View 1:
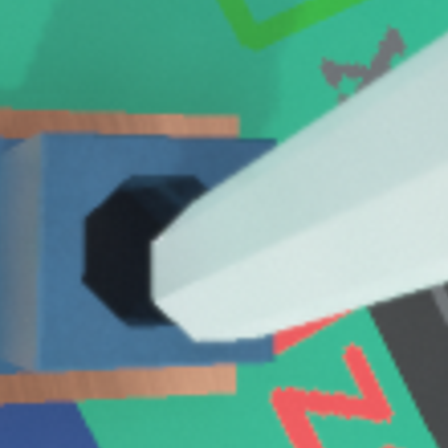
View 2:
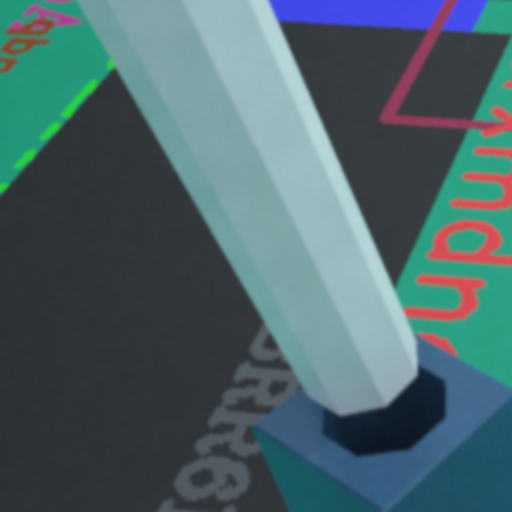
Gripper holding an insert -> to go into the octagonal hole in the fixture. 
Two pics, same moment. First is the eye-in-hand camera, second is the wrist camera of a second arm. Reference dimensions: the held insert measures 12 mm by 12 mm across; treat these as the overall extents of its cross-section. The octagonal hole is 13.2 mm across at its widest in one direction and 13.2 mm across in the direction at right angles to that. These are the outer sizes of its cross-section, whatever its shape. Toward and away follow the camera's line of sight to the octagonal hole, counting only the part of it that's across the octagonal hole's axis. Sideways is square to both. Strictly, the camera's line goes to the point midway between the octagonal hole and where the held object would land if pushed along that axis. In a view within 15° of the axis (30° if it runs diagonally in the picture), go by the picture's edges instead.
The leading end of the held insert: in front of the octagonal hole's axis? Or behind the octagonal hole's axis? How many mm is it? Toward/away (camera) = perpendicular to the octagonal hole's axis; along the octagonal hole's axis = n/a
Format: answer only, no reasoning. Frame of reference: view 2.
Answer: behind, 5.2 mm

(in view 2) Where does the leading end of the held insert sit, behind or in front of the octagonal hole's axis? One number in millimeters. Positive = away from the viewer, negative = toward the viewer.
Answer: 5.2

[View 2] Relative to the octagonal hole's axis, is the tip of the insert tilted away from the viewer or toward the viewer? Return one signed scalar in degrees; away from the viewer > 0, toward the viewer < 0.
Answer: 3

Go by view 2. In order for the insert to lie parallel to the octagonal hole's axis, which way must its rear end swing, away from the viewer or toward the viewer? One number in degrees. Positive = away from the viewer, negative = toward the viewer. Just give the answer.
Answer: 3

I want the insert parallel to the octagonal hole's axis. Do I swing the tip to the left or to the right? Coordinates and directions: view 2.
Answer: left

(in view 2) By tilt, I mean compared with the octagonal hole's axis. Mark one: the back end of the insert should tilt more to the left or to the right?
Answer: right

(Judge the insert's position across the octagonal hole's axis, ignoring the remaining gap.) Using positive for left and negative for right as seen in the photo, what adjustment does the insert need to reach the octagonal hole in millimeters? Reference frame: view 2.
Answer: -0.9 mm

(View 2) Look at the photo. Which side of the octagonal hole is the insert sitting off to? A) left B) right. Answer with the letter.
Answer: A

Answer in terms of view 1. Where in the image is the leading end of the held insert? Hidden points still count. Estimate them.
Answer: (220, 272)

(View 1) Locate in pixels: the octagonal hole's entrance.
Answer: (161, 250)

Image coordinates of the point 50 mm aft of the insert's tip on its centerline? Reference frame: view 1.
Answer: (426, 175)

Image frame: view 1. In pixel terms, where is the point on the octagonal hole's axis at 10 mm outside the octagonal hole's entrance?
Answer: (187, 249)

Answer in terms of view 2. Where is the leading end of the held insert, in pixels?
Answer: (365, 372)

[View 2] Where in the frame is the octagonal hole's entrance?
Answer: (385, 406)

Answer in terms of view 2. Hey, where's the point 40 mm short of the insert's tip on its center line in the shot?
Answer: (220, 87)

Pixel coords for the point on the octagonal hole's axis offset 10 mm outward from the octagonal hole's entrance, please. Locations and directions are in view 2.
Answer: (364, 343)

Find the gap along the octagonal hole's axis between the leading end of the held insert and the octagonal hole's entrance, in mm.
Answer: 0.8 mm

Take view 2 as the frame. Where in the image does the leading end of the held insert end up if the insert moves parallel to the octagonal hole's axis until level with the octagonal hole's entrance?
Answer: (366, 377)

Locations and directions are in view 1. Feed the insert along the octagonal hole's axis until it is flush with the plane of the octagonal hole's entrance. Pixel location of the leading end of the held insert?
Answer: (218, 272)

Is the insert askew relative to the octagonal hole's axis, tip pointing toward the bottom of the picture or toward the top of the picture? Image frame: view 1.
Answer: down

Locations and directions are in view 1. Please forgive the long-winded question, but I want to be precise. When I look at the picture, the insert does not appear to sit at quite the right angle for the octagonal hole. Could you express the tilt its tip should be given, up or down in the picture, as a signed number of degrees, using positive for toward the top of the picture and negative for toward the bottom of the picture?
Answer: +7°

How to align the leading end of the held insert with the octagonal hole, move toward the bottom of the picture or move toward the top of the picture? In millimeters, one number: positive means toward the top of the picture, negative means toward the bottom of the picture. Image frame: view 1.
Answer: 1.9
